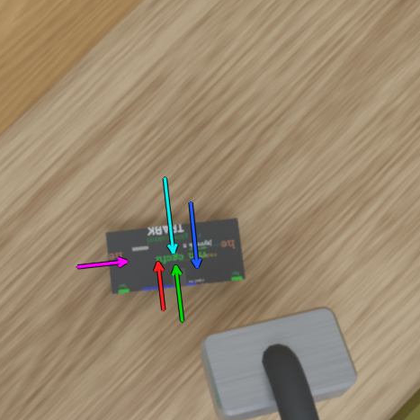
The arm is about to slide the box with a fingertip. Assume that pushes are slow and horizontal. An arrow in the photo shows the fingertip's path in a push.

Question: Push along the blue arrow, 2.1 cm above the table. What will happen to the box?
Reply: It slides, and turns clockwise by about 35° (seen from above).
